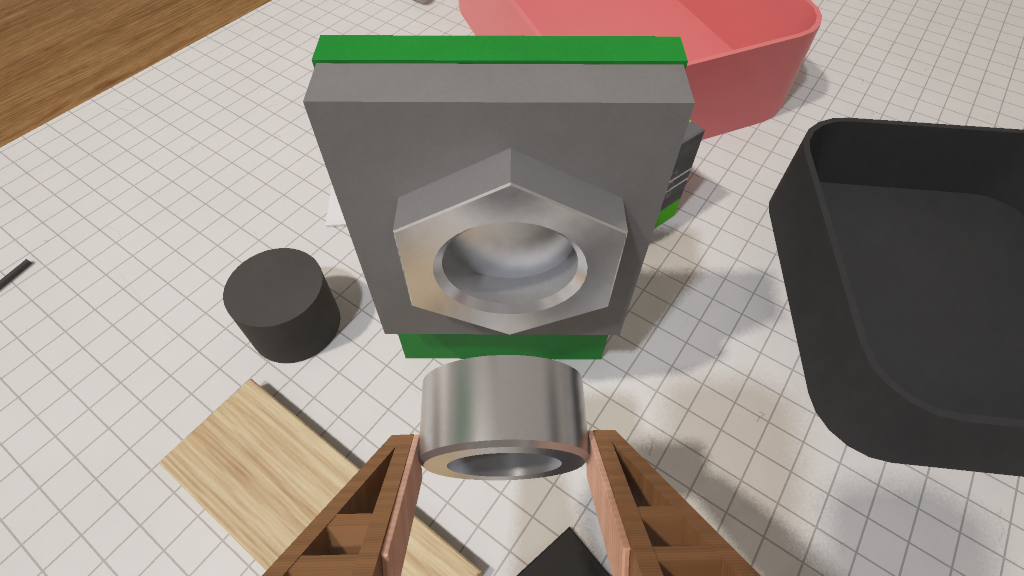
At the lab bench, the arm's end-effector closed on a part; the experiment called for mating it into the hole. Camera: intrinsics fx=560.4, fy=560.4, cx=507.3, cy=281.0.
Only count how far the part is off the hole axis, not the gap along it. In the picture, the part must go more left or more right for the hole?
More right

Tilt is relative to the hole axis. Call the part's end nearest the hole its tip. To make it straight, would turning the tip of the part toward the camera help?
No

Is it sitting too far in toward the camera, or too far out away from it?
Too far in toward the camera

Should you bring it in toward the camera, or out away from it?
Out away from it

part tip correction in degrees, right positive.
2
